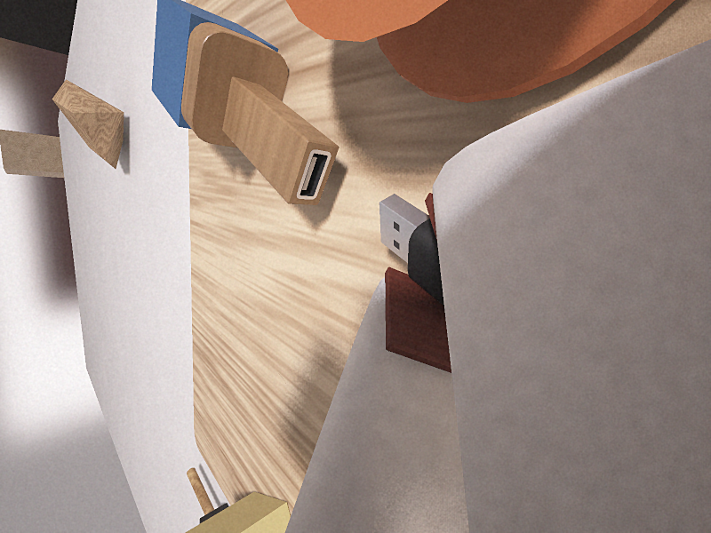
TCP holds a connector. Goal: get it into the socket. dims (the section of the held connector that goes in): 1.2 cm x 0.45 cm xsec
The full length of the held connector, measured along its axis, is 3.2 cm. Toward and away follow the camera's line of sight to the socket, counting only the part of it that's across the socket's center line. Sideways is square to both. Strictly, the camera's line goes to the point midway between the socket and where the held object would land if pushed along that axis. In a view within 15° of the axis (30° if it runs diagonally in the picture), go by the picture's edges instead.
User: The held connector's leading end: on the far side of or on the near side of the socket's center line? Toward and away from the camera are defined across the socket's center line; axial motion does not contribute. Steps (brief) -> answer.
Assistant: Leading end at x=387, y=218, socket at x=313, y=175
Gap along the axis ≈ 26.6 mm
Pushed straight in, it lands at x=325, y=164
Its miss has a component of 1.8 px to the far side
Scale that way ≈ 2.83 px/mm
Offset = 1.8 / 2.83 = 0.6 mm
=> Far side

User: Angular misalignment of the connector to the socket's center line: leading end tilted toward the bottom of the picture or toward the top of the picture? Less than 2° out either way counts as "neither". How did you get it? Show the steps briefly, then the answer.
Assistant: Leading end at x=387, y=218
10 mm back along its center line: x=418, y=241
If it were straight, that would be at x=416, y=244
The difference has a component of 3.7 px toward the top of the picture
At about 4.82 px/mm, that's 3.7 / 4.82 = 0.8 mm
Its tail end leans asin(0.8 / 10) = 5° that way, so its leading end points toward the bottom of the picture
=> Down

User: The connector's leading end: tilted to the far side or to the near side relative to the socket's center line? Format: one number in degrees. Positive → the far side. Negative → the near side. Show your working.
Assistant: If it were straight, the connector would be seen about 56° from end-on
It's seen about 54° from end-on
Its tail end leans 56 - 54 = 2° to the near side, so its leading end points to the far side
=> 2

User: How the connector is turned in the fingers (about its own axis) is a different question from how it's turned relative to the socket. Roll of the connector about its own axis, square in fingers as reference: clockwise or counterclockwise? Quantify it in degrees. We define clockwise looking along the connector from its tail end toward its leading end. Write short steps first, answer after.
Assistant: Across its leading end, its midline runs from x=379, y=223 to x=394, y=214
Square in the fingers, that would run from x=380, y=218 to x=393, y=218
So it's rolled about 31° counterclockwise
=> Counterclockwise, 31°

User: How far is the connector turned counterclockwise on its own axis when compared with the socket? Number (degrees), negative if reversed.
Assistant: 31

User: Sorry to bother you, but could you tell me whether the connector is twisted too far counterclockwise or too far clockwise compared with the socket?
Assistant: Counterclockwise

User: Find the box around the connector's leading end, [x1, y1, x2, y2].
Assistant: [378, 192, 394, 242]

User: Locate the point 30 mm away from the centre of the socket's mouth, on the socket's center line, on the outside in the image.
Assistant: x=382, y=240

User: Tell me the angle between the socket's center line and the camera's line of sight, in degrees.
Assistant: 42°

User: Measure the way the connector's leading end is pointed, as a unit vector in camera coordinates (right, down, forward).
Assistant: [-0.61, -0.55, 0.57]
